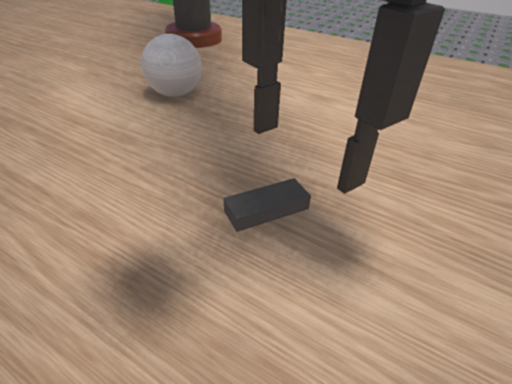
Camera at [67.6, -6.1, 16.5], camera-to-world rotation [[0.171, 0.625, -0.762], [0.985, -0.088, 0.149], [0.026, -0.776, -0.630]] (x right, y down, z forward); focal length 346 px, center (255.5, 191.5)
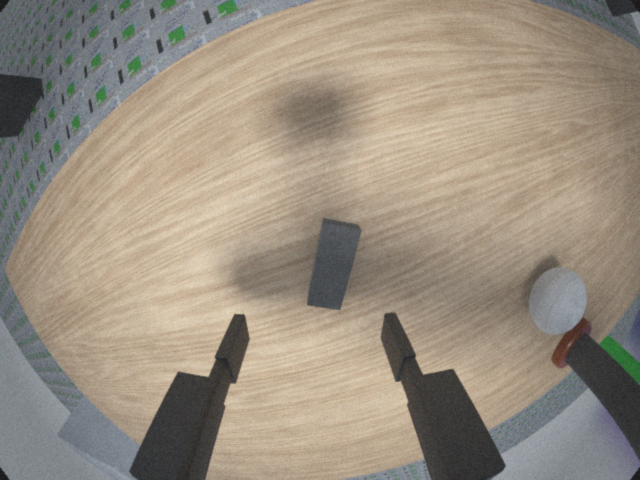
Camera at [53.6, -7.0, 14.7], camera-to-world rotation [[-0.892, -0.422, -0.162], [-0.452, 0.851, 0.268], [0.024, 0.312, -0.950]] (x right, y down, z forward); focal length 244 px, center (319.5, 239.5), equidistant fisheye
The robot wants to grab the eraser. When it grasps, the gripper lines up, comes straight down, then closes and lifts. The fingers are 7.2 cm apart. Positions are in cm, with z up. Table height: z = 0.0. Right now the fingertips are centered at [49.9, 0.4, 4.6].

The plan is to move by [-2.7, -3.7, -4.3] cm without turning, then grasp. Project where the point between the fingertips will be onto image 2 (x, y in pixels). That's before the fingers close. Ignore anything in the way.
[375, 259]

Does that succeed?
No.
